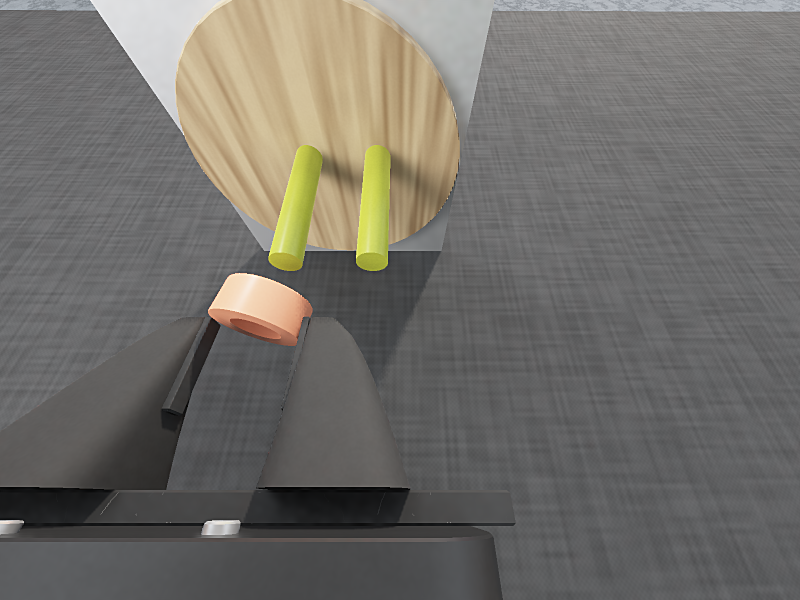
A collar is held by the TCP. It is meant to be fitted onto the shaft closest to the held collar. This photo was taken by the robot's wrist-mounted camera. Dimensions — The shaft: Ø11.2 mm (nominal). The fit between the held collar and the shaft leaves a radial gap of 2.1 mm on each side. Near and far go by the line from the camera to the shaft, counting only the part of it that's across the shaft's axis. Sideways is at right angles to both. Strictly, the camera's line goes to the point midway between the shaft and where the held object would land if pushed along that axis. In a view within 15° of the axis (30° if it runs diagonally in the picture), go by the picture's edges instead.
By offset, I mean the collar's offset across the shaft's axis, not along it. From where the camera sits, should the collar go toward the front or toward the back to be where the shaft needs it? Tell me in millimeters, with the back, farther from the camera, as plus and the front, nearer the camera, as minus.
-1.6 mm
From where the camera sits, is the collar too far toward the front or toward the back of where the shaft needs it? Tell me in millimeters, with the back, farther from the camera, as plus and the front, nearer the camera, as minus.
+1.6 mm
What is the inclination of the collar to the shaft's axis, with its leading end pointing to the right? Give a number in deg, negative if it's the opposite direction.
+11
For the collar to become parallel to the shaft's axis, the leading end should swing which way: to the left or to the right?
left
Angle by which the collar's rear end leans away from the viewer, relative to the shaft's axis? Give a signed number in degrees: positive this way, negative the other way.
+6
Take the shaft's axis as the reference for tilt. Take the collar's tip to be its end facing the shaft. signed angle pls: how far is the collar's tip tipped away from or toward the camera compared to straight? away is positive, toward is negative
-6°
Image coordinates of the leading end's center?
x=272, y=296
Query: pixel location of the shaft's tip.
x=285, y=262
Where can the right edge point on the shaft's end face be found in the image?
x=302, y=266
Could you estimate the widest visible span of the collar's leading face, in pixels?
91 px
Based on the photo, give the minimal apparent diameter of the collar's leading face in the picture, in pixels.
28 px
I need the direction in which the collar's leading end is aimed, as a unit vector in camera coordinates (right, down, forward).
[0.22, -0.87, 0.45]
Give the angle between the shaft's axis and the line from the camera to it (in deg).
58°
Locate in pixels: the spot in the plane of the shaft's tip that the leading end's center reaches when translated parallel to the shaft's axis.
x=280, y=263
